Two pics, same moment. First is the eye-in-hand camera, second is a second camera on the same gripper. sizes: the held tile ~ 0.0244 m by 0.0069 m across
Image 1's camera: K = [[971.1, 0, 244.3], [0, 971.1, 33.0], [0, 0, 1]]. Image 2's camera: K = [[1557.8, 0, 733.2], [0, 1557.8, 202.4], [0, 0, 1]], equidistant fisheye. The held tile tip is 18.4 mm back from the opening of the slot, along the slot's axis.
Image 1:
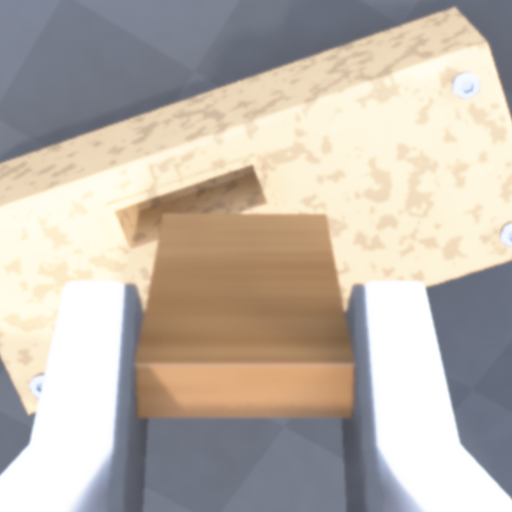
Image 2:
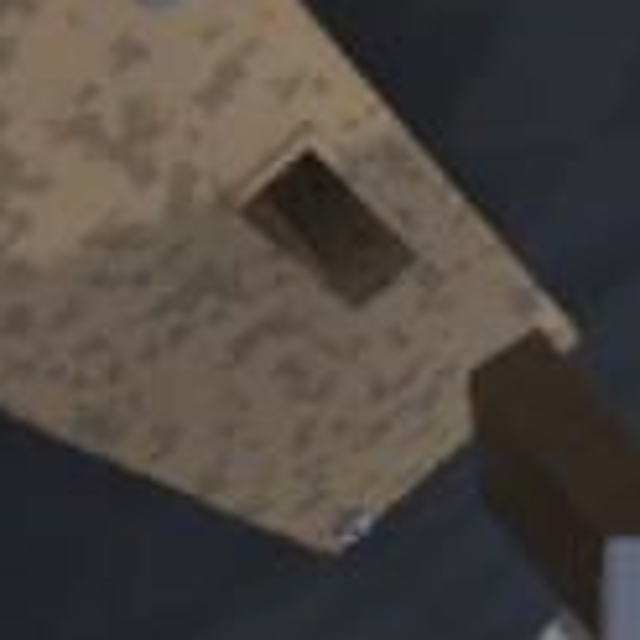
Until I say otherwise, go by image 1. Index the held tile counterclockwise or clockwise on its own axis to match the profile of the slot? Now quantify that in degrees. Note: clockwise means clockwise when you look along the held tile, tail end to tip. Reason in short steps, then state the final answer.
Across its tip, its midline runs from [163, 234] to [325, 234]
Matched to the slot, that would run from [168, 259] to [321, 208]
So it's rolled about 20° clockwise
Answer: 20° counterclockwise
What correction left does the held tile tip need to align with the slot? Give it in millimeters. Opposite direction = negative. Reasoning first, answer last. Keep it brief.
Tip at [244, 234], slot at [190, 207]
Gap along the axis ≈ 18.4 mm
Pushed straight in, it lands at [244, 185]
Its miss has a component of 52.5 px right
Scale that way ≈ 5.91 px/mm
Offset = 52.5 / 5.91 = 8.9 mm
Answer: 8.9
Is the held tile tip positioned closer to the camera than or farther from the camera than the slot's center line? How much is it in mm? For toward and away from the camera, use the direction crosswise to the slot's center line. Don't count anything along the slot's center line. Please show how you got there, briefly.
Image 1: tip at [244, 234], slot at [190, 207]
Image 2: tip at [505, 419], slot at [334, 236]
Let g be the gap along the axis, d the offset away from image 1's camera, and s the offset to the right in image 1
s ≈ 8.9 mm
In image 1 it looks 3.0 mm out along the axis: 0.42 g + 0.9 d - 0.06 s = 3.0
In image 2 it looks 20.8 mm out along the axis: 0.86 g - 0.17 d + 0.49 s = 20.8
Solving: g = 18.2 mm, d = -4.6 mm
Answer: 4.6 mm closer
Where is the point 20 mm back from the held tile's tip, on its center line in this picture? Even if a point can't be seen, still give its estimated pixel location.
[244, 303]
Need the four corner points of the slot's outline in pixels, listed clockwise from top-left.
[113, 210], [252, 163], [268, 203], [129, 249]
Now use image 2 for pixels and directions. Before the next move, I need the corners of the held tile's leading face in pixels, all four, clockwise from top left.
[465, 371], [537, 325], [539, 459], [478, 500]
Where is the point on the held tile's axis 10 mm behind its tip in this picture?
[578, 506]
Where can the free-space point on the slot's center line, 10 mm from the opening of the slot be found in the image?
[401, 320]
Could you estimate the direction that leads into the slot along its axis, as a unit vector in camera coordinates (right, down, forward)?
[-0.65, -0.66, 0.38]
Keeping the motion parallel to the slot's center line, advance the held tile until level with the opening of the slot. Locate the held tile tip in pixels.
[384, 270]
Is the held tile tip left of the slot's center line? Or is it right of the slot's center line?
Right
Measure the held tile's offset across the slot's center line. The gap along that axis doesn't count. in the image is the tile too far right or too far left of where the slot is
too far right
